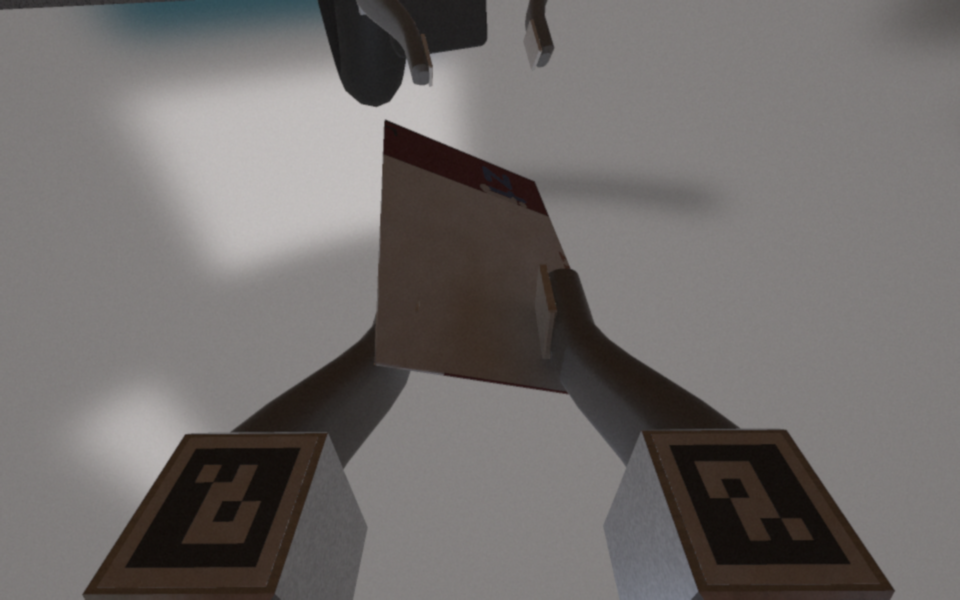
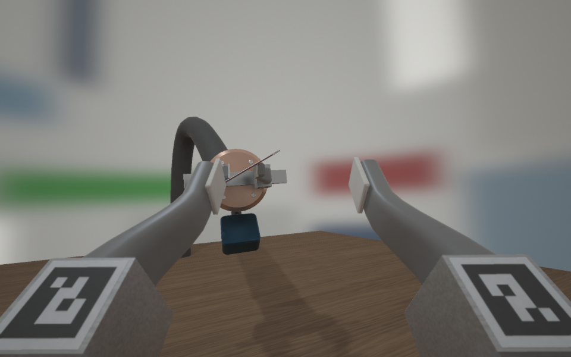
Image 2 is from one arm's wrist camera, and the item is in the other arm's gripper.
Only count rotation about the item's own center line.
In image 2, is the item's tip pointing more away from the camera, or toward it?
Toward

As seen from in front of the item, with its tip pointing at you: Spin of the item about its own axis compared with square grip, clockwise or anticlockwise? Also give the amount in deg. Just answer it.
Anticlockwise, 28 degrees

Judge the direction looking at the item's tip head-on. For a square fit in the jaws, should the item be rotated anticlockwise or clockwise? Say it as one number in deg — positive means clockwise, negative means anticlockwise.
28
